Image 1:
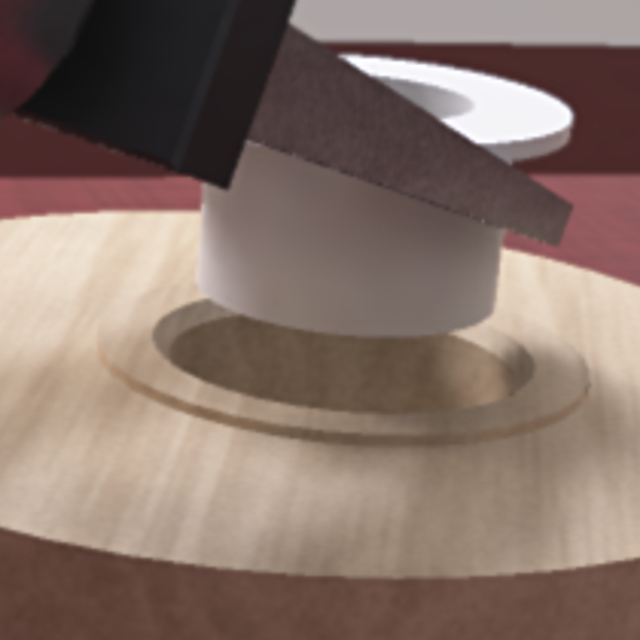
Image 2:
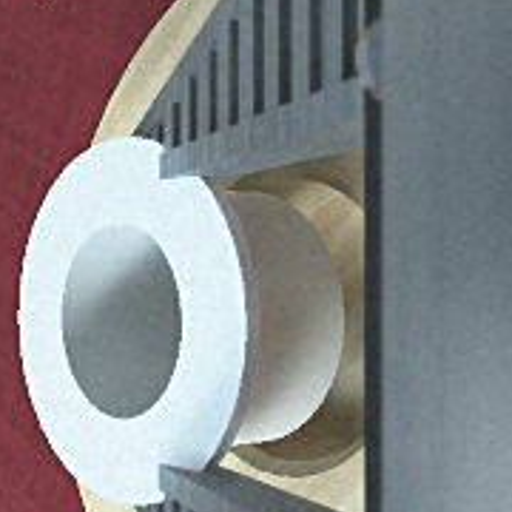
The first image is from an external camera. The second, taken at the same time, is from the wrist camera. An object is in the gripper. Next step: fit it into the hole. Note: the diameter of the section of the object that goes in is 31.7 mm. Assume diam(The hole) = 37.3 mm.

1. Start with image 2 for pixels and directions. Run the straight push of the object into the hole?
Yes. It's lined up and straight, so slide it straight in.
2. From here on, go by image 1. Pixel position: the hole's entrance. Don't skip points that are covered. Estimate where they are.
(343, 347)
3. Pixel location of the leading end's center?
(345, 290)
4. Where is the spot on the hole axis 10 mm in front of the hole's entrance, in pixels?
(351, 257)
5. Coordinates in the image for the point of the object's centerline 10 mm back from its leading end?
(354, 198)
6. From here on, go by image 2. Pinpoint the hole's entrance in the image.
(278, 320)
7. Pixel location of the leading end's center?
(247, 316)
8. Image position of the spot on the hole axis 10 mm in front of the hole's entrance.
(222, 321)
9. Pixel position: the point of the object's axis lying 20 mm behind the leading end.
(124, 320)
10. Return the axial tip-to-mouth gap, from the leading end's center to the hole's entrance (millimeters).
6.7 mm
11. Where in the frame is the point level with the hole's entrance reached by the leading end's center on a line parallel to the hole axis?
(284, 315)
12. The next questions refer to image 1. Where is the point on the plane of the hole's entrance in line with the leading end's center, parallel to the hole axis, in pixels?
(340, 350)
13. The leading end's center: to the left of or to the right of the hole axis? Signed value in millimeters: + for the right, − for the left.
-0.3
